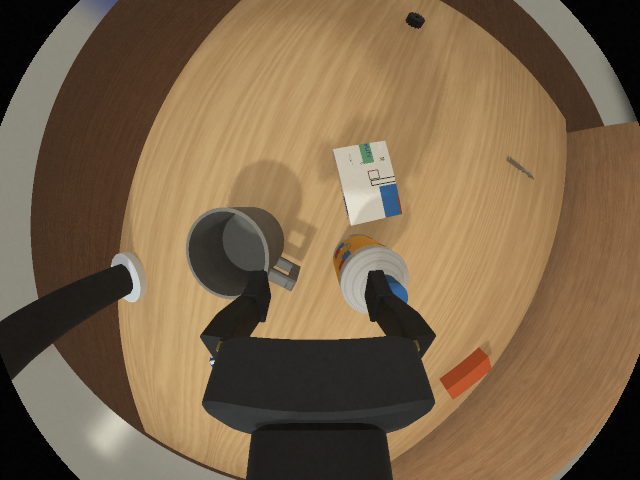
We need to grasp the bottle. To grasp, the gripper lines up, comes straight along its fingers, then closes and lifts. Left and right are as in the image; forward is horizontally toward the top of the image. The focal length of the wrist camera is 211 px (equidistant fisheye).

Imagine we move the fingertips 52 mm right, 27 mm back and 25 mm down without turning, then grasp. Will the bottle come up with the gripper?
Yes.
